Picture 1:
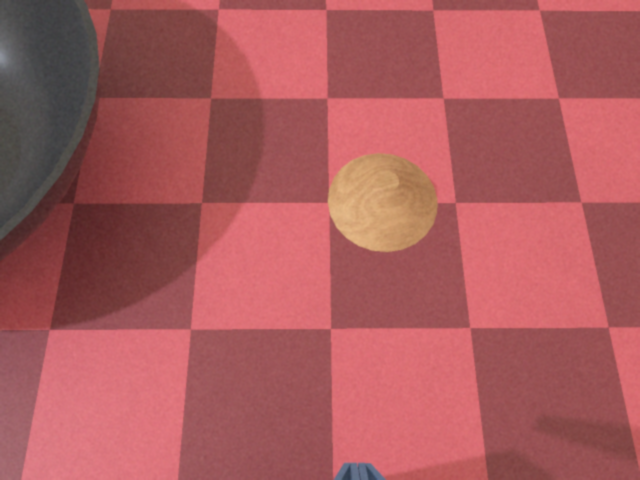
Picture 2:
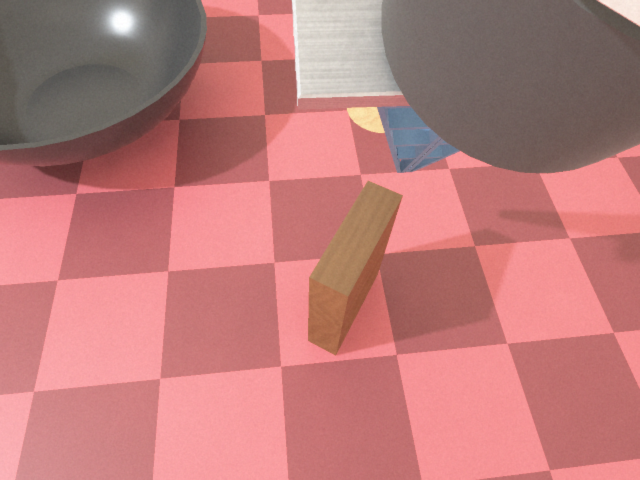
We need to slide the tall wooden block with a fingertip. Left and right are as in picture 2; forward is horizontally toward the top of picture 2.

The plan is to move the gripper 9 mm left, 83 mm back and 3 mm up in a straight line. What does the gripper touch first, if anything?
The tall wooden block
